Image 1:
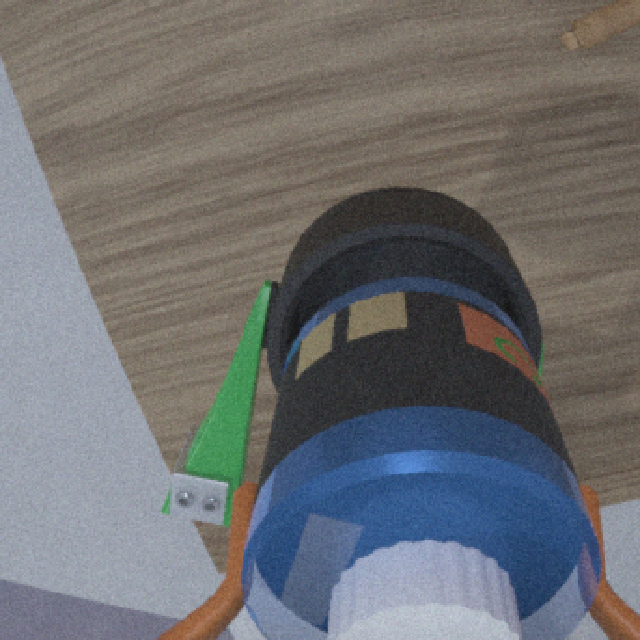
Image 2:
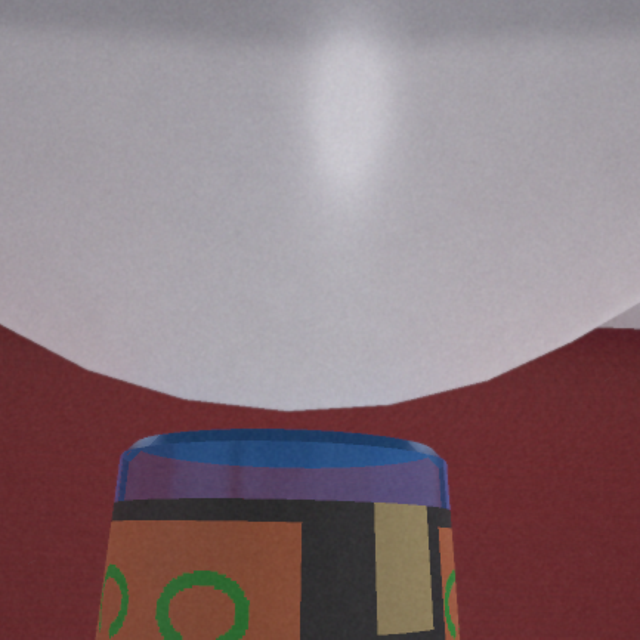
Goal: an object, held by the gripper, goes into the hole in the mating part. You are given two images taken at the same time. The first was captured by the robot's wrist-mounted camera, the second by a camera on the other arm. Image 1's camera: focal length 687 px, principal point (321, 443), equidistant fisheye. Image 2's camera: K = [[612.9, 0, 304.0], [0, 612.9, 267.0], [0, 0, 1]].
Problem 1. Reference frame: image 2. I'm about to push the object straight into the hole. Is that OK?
Yes. It's lined up and straight, so push it straight in.
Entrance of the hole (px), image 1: (405, 355)
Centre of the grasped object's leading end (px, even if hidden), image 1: (409, 390)
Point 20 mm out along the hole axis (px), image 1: (407, 397)
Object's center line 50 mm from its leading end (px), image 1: (419, 542)
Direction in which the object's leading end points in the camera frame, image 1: [0.07, -0.59, 0.81]
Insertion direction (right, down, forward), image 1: [0.07, -0.59, 0.81]
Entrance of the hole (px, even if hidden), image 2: (289, 360)
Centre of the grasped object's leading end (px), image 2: (284, 452)
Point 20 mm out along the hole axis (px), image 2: (286, 466)
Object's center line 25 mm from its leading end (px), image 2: (280, 605)
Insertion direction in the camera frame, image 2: [0.02, -0.92, 0.40]
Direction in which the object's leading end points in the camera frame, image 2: [0.02, -0.91, 0.40]
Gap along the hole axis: 17.5 mm
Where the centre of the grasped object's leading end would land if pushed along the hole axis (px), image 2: (287, 360)
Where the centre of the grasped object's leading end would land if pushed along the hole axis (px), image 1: (406, 354)
